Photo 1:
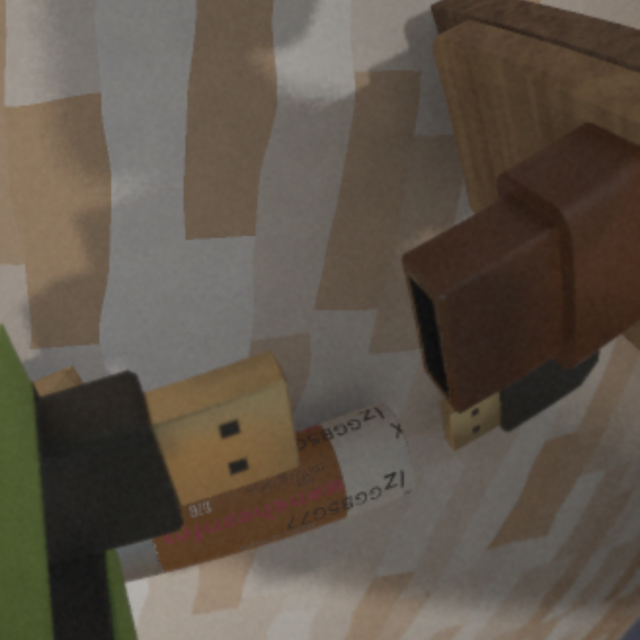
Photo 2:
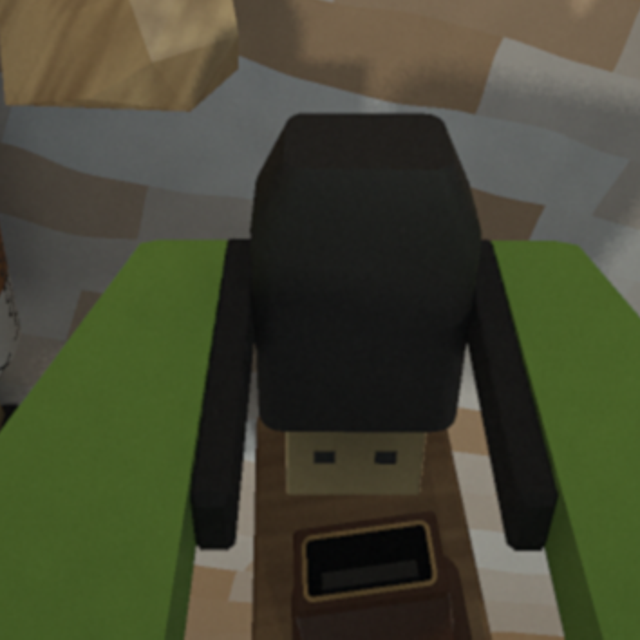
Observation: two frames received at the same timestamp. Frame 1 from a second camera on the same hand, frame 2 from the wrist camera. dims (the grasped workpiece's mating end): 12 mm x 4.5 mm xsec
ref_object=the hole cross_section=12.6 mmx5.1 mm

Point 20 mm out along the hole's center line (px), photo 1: (237, 434)
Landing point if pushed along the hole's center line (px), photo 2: (368, 557)
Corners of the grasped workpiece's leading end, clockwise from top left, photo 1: (271, 347), (287, 380), (300, 467), (286, 434)
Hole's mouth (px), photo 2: (368, 560)
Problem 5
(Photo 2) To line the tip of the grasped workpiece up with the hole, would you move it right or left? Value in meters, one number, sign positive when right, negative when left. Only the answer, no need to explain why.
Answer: 0.000
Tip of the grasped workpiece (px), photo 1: (287, 410)
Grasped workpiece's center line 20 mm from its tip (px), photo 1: (77, 476)
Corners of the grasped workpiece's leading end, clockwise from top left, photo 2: (288, 445), (414, 445), (420, 496), (286, 496)
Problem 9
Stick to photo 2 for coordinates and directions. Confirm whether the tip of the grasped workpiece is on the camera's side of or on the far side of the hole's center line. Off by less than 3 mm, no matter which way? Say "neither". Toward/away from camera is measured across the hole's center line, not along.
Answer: neither
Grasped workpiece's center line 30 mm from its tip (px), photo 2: (363, 228)
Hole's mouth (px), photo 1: (431, 338)
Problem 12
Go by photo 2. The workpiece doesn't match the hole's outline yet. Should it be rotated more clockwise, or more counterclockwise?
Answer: It should be rotated more counterclockwise.
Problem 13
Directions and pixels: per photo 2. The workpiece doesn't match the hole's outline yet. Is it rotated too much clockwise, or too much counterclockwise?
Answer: It's rotated too much clockwise.
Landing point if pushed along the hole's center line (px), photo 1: (430, 337)
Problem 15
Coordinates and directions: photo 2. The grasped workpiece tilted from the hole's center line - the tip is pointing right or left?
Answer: Left
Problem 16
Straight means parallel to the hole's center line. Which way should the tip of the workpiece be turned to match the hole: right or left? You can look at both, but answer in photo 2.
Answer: Right
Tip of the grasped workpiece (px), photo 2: (352, 470)
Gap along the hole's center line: 0.015 m
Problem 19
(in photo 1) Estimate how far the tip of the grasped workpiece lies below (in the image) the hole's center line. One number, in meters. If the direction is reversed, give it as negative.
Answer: 0.000
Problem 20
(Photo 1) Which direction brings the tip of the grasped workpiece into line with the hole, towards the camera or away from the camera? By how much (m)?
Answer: 0.000 m
